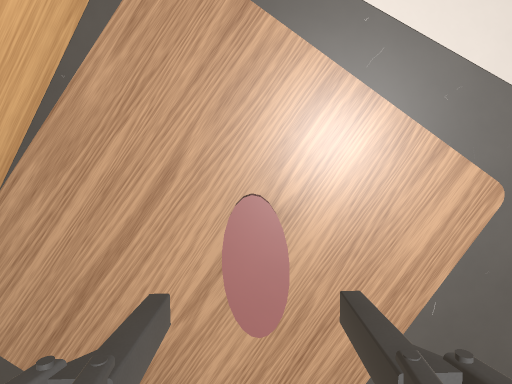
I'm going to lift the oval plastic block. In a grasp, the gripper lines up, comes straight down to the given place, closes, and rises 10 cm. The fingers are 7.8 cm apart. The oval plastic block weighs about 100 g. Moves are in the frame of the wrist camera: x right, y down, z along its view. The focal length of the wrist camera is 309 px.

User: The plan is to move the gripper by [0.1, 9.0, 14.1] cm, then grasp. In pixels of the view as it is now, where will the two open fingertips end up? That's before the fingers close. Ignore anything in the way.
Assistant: [213, 350] and [299, 348]

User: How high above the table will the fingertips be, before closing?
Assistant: 0.9 cm

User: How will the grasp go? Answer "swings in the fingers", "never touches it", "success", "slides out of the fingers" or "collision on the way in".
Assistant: never touches it
